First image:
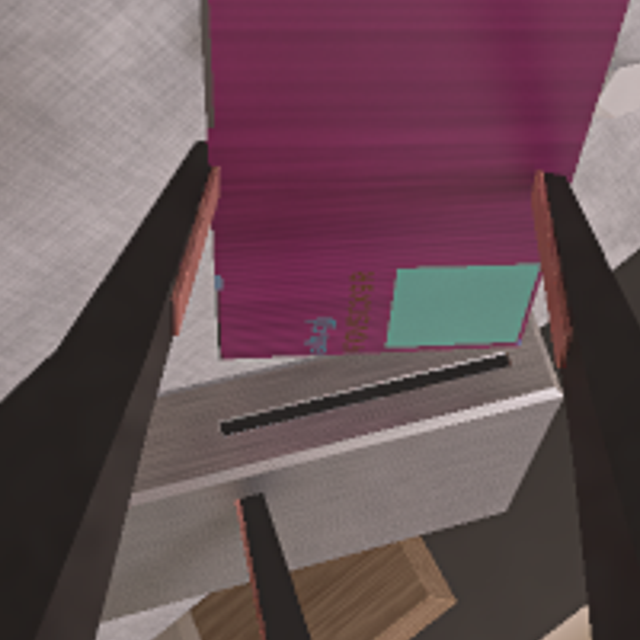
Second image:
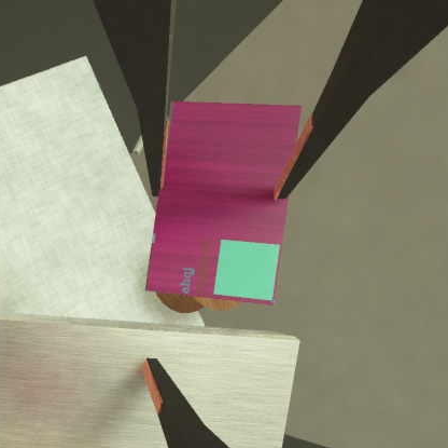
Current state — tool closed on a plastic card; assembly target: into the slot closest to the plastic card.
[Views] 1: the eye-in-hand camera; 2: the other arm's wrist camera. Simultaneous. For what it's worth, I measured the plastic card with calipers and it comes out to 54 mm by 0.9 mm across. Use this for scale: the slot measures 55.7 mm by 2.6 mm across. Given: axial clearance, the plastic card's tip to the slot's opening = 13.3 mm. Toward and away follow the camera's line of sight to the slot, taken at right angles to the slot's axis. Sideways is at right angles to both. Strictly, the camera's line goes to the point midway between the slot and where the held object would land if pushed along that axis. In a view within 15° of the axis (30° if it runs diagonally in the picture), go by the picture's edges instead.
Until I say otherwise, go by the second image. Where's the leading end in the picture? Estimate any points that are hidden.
[207, 297]

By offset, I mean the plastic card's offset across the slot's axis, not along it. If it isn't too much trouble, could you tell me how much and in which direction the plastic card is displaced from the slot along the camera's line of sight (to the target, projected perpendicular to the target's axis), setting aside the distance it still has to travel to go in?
2.6 mm away from the camera

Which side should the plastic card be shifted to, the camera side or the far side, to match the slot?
The camera side, 2.6 mm.

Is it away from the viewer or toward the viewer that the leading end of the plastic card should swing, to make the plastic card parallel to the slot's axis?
Away

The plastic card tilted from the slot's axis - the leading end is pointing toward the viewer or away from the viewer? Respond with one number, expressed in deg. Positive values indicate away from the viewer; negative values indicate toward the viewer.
-8.4

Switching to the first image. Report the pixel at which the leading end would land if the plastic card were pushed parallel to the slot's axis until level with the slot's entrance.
[369, 379]

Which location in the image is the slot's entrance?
[368, 392]

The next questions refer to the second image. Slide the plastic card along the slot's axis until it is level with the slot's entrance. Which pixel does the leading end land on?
[203, 327]

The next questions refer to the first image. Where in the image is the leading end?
[372, 351]

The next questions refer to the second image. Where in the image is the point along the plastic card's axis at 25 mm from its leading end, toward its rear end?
[215, 241]

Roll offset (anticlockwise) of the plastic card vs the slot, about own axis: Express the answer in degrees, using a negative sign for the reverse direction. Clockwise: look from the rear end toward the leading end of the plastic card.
-10.2

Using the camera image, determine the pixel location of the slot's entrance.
[204, 328]

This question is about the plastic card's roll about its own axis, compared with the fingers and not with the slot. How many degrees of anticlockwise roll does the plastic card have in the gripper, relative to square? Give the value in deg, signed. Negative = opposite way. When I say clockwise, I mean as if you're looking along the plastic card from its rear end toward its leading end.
8.4

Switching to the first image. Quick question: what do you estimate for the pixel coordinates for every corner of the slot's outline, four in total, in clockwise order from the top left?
[219, 422], [506, 352], [510, 365], [222, 435]

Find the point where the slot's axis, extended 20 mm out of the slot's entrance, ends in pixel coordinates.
[373, 350]
